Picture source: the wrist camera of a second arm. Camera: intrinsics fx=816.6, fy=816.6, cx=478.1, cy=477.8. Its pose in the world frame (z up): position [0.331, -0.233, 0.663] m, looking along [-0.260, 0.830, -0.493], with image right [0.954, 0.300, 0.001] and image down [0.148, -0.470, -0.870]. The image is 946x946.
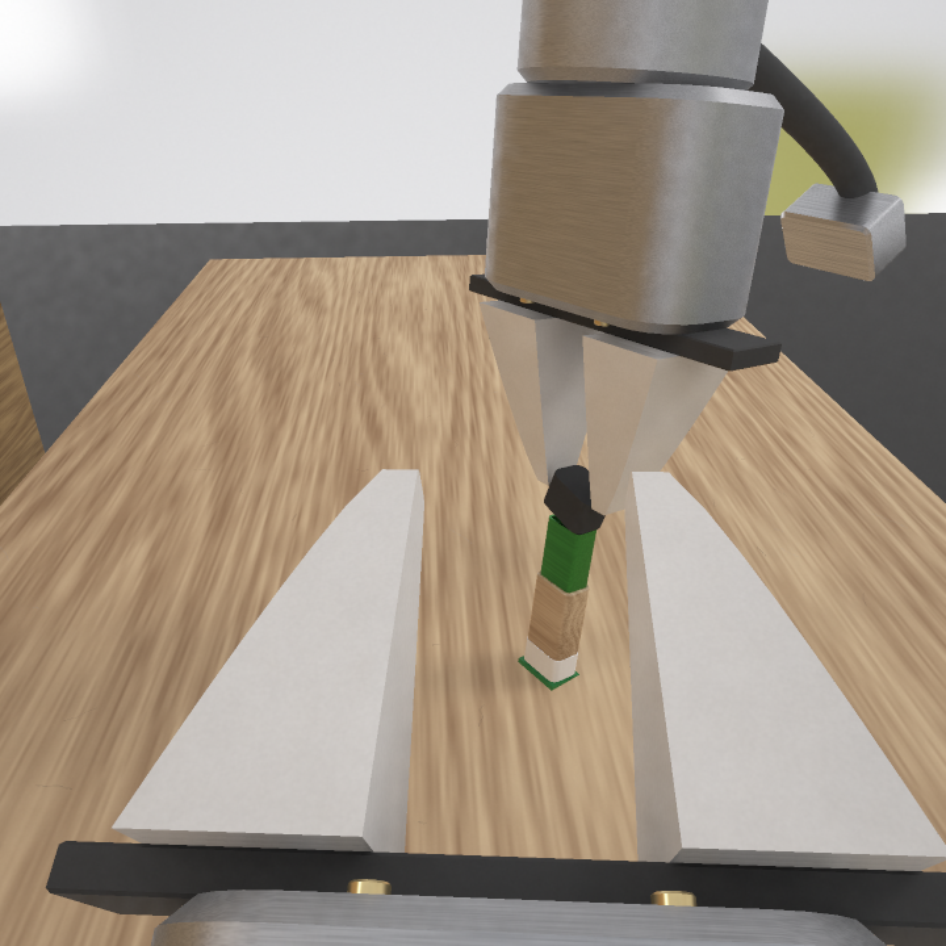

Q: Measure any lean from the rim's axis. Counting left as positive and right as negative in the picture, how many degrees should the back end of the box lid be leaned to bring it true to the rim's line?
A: 11.2°
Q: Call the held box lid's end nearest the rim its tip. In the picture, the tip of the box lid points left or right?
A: left
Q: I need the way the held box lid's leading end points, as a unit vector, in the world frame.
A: [-0.28, 0.06, -0.96]
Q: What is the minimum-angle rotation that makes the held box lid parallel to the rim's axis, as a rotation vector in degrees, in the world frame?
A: [-9, -12, 2]
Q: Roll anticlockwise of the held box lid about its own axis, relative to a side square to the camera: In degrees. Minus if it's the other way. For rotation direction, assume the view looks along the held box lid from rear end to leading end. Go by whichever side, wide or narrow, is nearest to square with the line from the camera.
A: -35.3
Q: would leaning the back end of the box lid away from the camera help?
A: yes
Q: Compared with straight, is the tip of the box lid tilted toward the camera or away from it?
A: The tip is tilted 10.3° away from the camera.
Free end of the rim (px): [572, 522]
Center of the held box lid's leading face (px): [571, 513]
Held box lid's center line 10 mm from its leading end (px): [580, 492]
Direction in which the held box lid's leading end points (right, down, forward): [-0.25, 0.77, 0.59]
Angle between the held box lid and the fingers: 17.9 degrees
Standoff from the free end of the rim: 2.8 mm
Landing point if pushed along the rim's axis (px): [570, 520]
